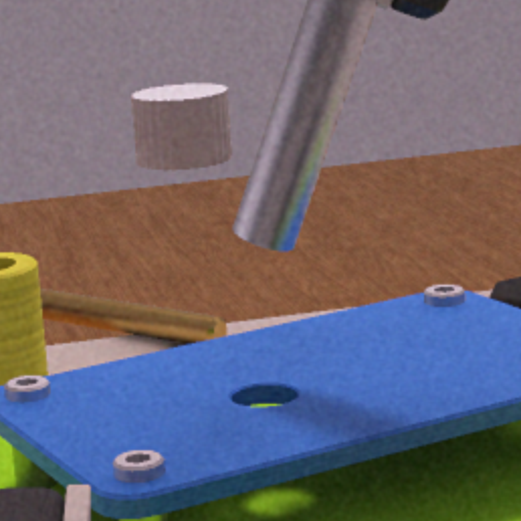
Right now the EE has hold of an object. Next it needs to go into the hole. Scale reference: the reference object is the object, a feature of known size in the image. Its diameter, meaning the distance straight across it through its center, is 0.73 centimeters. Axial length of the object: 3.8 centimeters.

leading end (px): x=263, y=237
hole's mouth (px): x=264, y=394
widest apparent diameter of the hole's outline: 67 px
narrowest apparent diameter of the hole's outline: 22 px
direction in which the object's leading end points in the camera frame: [-0.28, 0.90, 0.35]
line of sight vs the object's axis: 72 degrees
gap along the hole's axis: 0.0166 m
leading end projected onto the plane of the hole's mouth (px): x=272, y=377
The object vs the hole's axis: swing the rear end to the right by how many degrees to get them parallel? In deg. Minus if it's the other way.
-21
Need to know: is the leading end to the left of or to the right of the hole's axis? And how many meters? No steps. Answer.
right, 0.0010 m
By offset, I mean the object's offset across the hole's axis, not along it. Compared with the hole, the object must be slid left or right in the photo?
Left
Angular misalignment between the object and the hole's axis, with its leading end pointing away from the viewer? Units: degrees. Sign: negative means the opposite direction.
5
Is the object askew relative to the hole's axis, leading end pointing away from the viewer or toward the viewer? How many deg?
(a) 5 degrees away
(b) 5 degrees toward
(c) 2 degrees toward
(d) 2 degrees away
a
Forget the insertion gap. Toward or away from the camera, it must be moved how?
Toward the camera
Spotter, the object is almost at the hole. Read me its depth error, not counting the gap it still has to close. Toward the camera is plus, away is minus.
-5.9 mm
